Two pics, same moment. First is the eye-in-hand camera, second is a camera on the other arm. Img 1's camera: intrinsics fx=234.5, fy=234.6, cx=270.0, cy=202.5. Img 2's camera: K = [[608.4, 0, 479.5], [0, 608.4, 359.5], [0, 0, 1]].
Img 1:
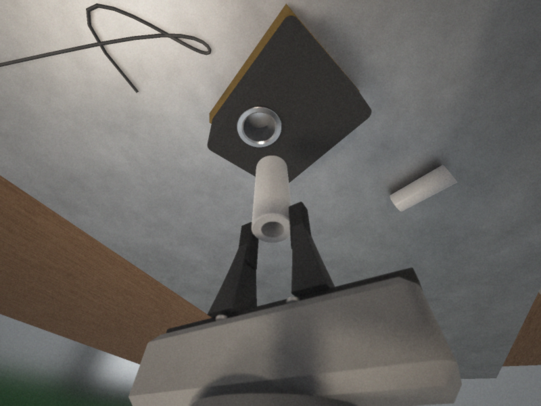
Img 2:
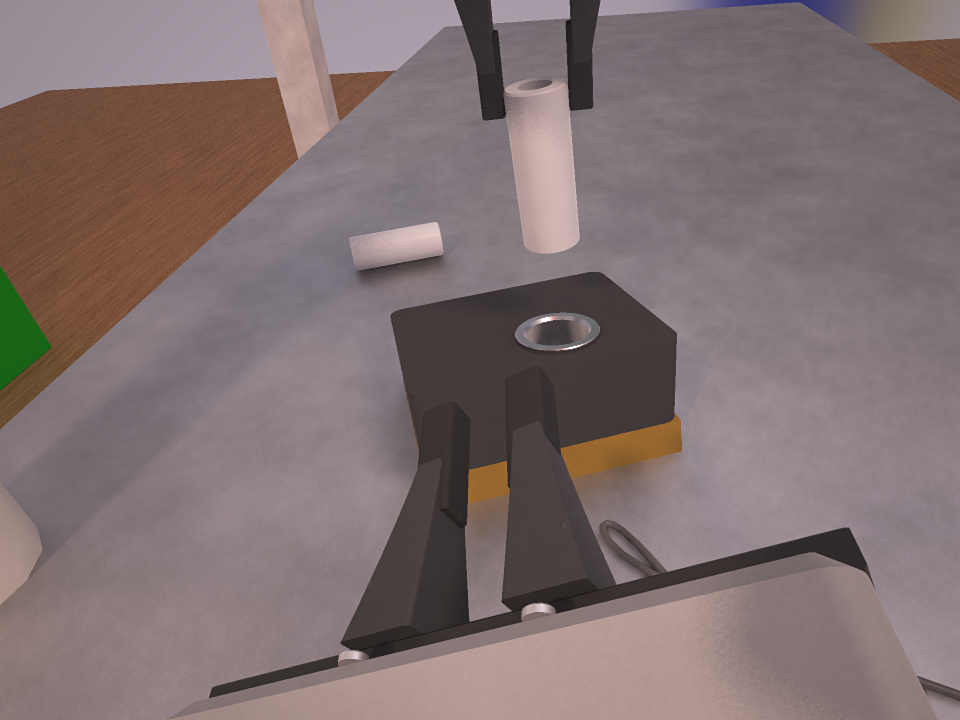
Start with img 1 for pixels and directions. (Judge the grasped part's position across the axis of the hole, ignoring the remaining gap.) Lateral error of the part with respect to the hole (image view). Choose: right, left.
Right
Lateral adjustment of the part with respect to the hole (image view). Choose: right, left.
Left
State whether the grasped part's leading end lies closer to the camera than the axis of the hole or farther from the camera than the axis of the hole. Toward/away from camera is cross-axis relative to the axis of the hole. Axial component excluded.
farther
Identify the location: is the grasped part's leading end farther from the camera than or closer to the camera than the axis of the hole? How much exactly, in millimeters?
farther, 14.7 mm
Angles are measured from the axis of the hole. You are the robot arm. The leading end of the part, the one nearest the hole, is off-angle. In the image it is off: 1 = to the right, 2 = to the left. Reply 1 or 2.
1
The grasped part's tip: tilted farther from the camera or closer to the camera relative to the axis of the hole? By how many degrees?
farther, 9°
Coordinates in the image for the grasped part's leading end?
(271, 169)
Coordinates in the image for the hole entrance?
(259, 128)
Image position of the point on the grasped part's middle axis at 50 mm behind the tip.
(272, 210)
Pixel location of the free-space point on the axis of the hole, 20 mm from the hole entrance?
(260, 142)
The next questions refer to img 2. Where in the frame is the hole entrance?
(557, 329)
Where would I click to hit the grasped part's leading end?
(551, 240)
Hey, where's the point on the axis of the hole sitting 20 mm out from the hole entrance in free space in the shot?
(554, 289)
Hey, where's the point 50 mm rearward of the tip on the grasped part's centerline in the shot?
(539, 128)
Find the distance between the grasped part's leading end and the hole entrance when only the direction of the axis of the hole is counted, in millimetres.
37.4 mm
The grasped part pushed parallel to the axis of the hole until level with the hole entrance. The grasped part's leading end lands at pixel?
(556, 314)
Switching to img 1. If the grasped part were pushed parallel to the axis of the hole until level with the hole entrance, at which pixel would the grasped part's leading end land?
(269, 142)
